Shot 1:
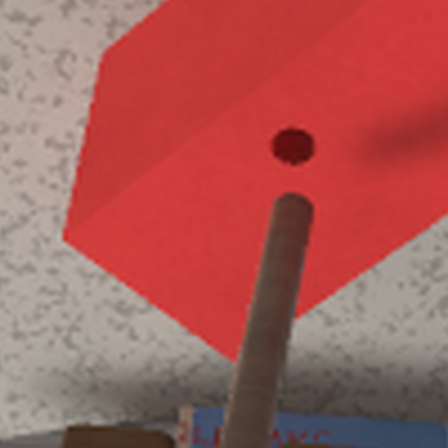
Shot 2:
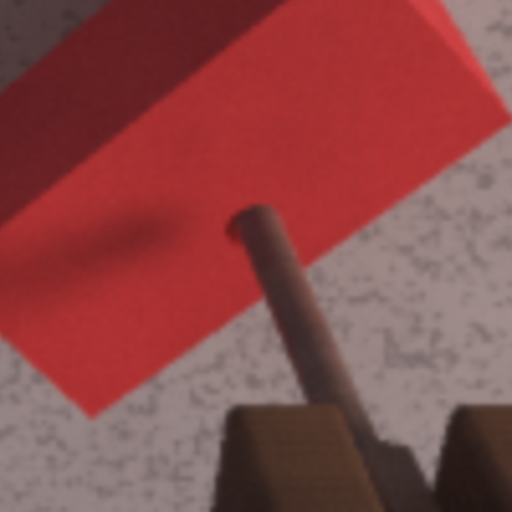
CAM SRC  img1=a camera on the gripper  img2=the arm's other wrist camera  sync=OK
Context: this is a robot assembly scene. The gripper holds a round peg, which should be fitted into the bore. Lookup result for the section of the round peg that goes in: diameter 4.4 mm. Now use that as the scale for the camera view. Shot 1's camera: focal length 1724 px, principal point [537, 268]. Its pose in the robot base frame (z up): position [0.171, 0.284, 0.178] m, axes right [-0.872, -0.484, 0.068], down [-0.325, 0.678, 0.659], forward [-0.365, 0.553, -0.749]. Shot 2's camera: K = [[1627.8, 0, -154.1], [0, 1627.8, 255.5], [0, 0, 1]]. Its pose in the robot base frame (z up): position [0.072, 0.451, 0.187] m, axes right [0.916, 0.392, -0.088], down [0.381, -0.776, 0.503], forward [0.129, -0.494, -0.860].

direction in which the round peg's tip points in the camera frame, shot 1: [0.02, -0.63, 0.77]
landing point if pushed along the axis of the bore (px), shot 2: [251, 197]
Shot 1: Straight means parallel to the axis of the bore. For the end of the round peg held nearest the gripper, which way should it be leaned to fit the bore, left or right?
right
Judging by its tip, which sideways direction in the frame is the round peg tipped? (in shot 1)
Right
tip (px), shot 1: [293, 209]
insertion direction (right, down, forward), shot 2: [0.09, -0.50, 0.86]
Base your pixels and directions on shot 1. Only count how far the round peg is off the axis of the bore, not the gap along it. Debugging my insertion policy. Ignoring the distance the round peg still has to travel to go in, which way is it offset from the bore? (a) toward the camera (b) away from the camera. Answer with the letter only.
b
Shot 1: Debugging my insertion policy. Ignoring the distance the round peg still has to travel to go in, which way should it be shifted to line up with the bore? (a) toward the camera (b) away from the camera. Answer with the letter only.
a
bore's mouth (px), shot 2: [248, 229]
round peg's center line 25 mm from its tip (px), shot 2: [319, 368]
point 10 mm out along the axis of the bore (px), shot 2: [261, 278]
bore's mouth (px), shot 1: [293, 146]
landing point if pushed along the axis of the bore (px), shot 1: [295, 176]
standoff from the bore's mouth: 5.6 mm
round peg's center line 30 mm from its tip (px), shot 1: [250, 415]
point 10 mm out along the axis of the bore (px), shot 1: [289, 208]
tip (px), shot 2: [258, 223]
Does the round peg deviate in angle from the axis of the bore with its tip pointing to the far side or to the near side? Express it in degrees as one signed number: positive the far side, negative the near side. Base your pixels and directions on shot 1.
1
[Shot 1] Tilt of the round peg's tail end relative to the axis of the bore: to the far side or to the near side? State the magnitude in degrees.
near side, 1°
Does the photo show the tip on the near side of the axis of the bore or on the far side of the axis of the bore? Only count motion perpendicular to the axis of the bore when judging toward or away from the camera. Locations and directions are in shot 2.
near side
